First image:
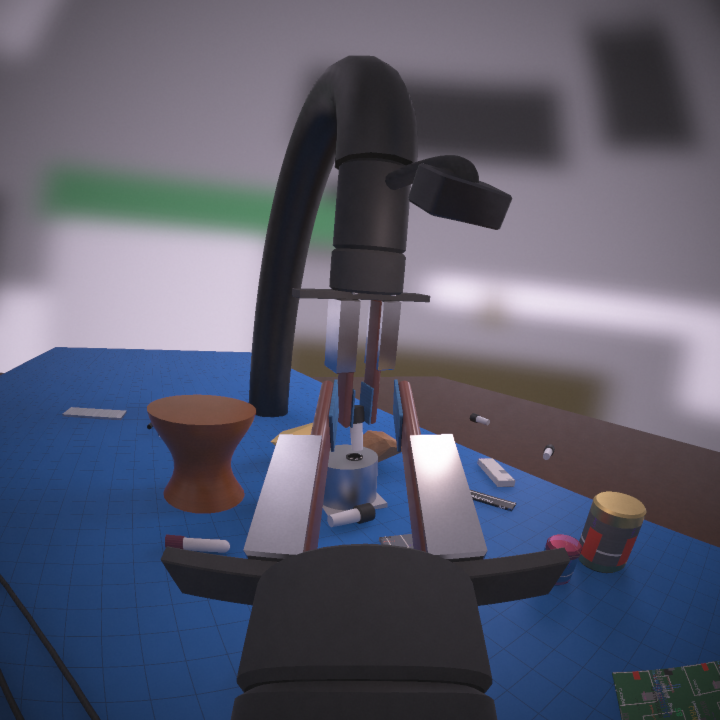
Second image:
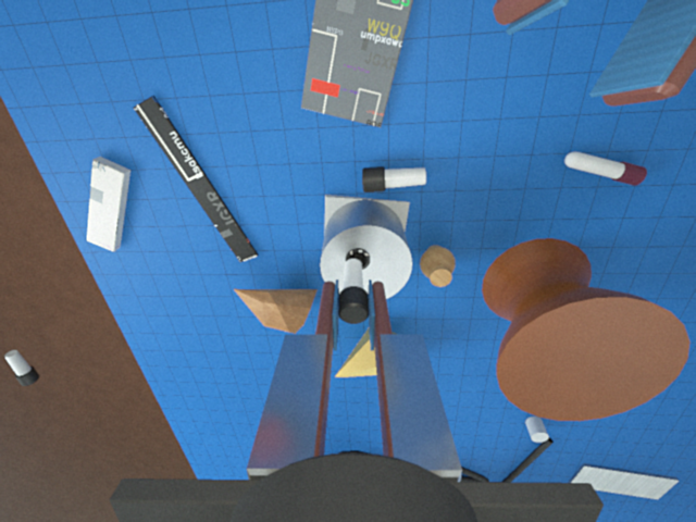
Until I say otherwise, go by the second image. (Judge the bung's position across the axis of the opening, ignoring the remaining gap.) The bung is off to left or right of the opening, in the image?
Left
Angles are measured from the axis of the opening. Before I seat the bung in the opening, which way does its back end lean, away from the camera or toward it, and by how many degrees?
Away from the camera, by 9 degrees.
